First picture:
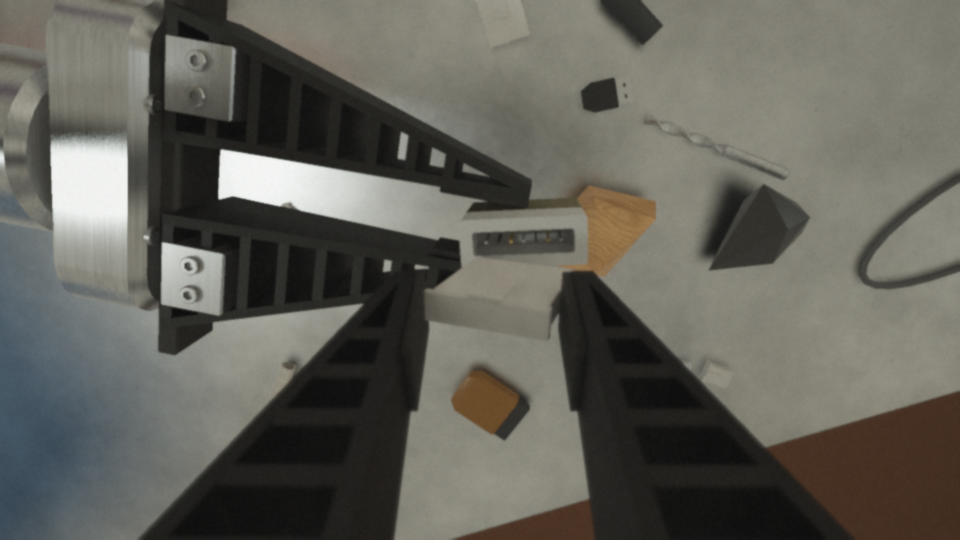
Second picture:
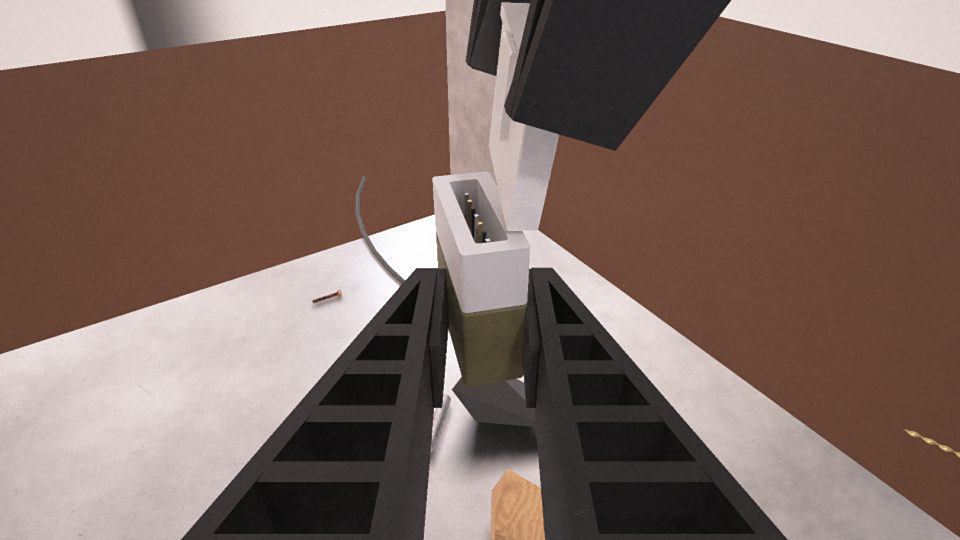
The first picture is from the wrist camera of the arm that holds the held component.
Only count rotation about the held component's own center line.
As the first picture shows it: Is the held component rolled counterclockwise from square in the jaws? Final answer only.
No

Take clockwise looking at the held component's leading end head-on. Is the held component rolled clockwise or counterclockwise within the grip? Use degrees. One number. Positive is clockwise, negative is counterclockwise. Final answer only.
-2
